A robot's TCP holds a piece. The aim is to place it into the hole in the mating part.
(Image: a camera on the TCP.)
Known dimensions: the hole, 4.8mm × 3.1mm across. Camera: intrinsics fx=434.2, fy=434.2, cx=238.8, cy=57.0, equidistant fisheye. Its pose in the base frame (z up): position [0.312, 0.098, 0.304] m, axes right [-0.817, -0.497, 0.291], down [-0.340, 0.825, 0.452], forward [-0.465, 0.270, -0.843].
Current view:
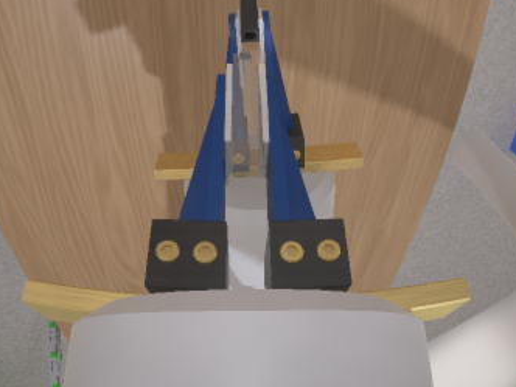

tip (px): (245, 51)
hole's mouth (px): (250, 35)
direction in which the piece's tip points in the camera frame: [0.00, -0.48, 0.88]
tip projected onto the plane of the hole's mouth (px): (244, 36)

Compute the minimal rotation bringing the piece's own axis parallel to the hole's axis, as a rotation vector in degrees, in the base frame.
[0, 0, 0]

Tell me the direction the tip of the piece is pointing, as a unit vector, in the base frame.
[-0.25, -0.16, -0.96]

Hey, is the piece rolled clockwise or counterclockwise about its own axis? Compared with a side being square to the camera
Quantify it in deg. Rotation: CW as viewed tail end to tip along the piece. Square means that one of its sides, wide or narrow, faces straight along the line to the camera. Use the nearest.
Hard to tell from this view: somewhere between 15 degrees clockwise and 21 degrees counterclockwise. A closer look or another angle would help.

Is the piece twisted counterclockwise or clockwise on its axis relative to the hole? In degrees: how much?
Hard to tell from this view: somewhere between 9 degrees clockwise and 27 degrees counterclockwise. I'd look again from closer, or from another side.

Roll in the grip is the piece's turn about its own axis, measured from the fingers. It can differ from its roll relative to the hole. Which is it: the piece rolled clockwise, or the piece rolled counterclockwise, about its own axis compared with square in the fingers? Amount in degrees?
Hard to tell from this view: probably between 31 degrees clockwise and 5 degrees counterclockwise. I'd look again from closer, or from another side.

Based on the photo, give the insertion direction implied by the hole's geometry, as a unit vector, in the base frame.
[-0.25, -0.16, -0.96]

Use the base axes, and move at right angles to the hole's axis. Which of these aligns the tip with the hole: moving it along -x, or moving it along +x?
-x
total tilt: 0 degrees
